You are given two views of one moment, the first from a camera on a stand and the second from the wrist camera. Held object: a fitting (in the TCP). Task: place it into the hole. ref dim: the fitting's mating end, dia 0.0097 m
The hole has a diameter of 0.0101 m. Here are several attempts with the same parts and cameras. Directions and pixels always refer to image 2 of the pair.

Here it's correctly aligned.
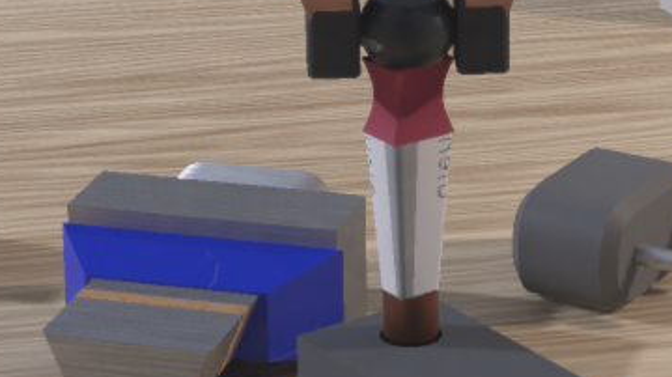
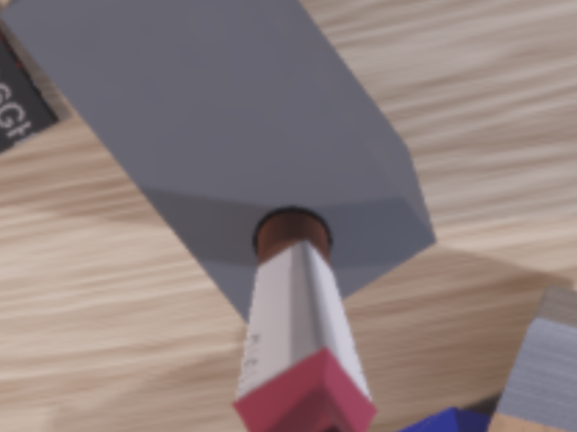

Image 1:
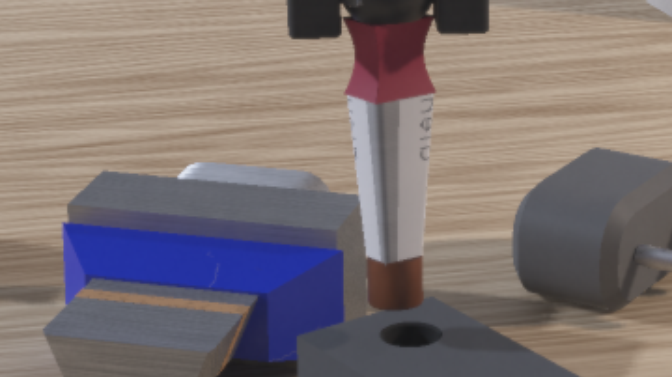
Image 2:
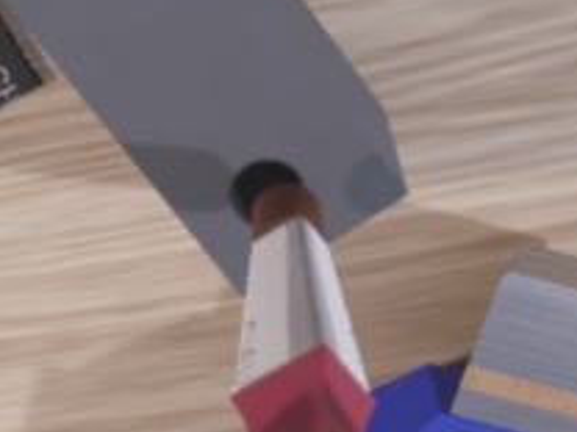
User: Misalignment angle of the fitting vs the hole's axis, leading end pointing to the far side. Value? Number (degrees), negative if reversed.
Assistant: -5
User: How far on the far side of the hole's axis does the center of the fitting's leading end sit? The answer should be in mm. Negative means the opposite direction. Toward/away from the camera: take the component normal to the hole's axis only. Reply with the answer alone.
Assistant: 0
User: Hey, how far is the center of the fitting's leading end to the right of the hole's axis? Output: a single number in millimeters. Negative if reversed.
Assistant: 3
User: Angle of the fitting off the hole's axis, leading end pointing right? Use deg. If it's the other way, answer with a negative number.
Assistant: -1
